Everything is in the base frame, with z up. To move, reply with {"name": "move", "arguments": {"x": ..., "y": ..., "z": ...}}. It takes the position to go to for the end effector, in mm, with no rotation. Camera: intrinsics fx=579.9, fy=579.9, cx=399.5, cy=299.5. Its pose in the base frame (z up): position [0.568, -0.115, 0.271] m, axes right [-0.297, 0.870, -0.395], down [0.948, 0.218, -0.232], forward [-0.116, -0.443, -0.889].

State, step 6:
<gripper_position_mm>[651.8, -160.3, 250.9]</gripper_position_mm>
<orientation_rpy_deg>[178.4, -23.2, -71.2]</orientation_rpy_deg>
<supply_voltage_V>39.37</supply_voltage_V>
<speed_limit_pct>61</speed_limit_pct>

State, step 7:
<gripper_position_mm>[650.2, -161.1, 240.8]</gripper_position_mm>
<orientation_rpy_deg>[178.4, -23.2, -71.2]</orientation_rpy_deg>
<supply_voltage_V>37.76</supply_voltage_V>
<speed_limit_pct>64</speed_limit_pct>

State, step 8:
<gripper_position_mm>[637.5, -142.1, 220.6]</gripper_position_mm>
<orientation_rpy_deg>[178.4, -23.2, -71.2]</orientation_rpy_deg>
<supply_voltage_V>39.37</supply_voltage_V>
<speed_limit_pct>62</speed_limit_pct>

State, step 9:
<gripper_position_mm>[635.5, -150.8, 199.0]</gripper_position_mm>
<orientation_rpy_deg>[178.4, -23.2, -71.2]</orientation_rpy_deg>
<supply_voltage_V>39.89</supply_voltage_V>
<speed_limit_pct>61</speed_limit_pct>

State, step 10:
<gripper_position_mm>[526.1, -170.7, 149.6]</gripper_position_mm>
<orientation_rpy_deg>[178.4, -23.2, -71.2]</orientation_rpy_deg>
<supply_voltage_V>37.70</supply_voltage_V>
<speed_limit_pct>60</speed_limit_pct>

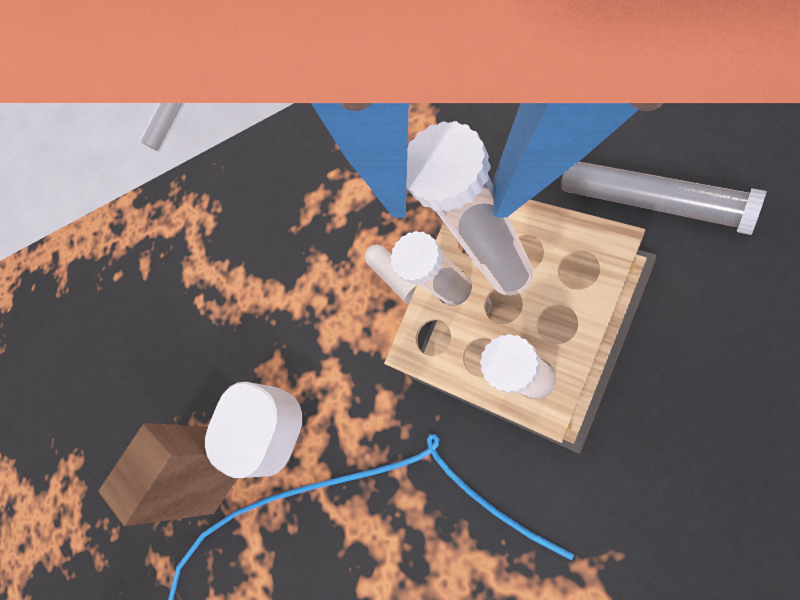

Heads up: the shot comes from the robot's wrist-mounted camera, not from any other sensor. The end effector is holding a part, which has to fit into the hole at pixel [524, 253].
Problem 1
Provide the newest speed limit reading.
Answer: 60%
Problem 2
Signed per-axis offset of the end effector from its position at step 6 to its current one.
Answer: [-125.7, -10.4, -101.3]
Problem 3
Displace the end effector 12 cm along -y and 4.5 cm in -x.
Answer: {"name": "move", "arguments": {"x": 481.1, "y": -290.7, "z": 149.6}}
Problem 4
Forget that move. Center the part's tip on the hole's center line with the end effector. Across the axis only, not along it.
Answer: {"name": "move", "arguments": {"x": 507.1, "y": -180.3, "z": 149.6}}
